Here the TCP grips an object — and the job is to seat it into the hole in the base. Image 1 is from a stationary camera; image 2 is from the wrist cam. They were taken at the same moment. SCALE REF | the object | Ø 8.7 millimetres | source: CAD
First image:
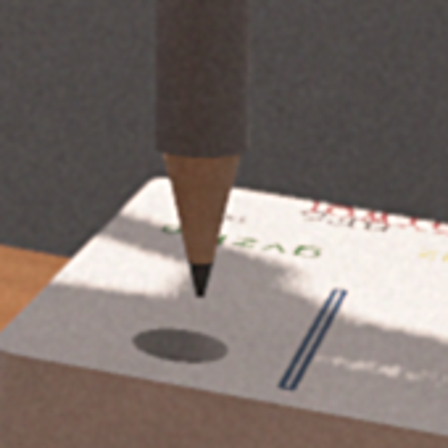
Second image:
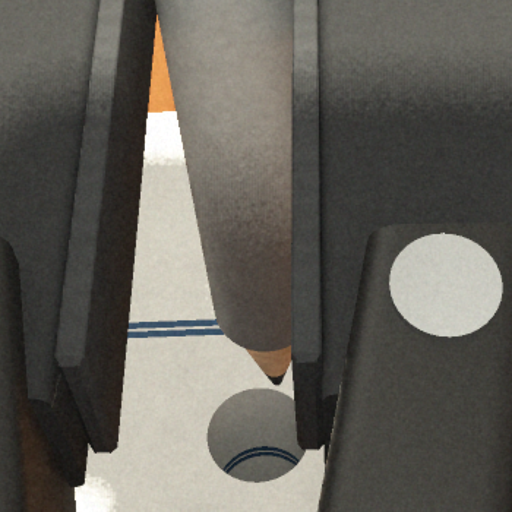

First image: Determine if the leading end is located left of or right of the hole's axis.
Right

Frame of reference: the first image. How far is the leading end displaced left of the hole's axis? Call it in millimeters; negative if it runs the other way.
-1

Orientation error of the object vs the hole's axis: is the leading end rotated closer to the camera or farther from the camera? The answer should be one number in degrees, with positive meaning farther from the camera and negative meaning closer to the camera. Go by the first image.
-2

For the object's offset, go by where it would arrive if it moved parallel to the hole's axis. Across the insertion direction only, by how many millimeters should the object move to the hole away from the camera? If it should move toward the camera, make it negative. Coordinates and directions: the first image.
+2 mm

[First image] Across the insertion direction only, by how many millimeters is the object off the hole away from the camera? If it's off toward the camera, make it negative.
-2 mm

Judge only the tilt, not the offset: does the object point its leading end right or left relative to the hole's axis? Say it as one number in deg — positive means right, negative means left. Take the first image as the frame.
6
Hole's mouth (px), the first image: [180, 345]
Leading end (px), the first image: [200, 296]
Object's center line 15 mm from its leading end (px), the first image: [201, 141]
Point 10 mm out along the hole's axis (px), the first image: [191, 247]
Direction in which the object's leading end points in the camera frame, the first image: [-0.01, 0.96, 0.27]
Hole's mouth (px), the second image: [258, 433]
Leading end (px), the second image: [277, 381]
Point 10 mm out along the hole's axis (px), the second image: [252, 373]
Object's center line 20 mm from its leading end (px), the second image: [262, 267]
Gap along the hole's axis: 6 mm
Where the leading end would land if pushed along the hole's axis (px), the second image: [279, 415]
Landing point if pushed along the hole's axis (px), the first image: [193, 355]

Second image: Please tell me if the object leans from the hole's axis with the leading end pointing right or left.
Right

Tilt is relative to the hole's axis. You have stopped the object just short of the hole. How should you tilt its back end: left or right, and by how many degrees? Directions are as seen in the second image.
Right, 2°
